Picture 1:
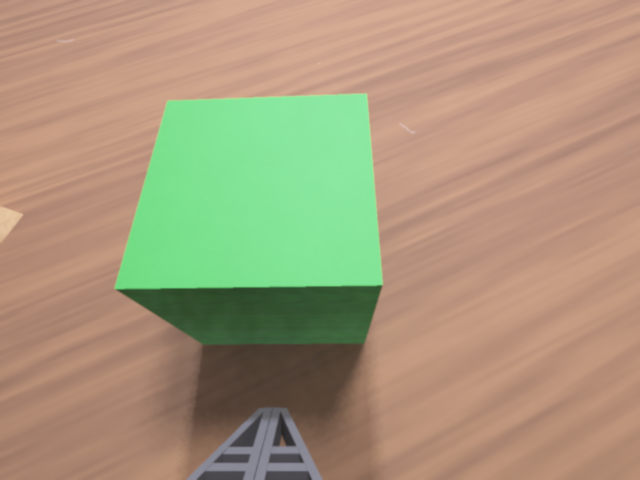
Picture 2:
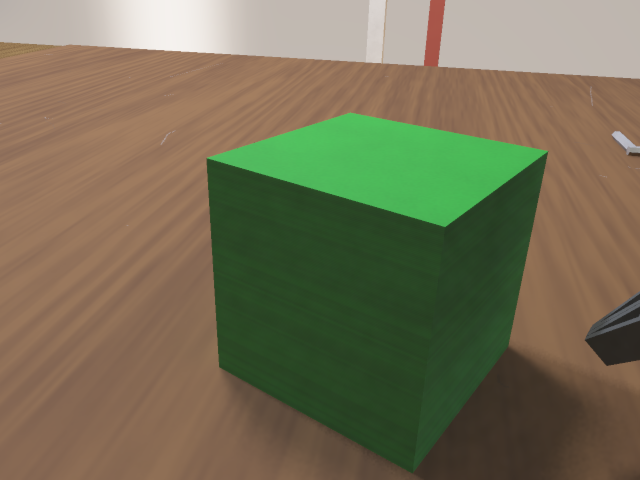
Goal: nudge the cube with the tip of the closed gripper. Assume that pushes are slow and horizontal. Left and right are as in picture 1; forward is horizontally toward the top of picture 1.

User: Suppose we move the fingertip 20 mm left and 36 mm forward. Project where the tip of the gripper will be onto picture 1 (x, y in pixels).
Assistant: (216, 293)

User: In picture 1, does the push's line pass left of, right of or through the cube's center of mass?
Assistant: Left of it

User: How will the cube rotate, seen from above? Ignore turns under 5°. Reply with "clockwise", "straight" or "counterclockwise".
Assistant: clockwise
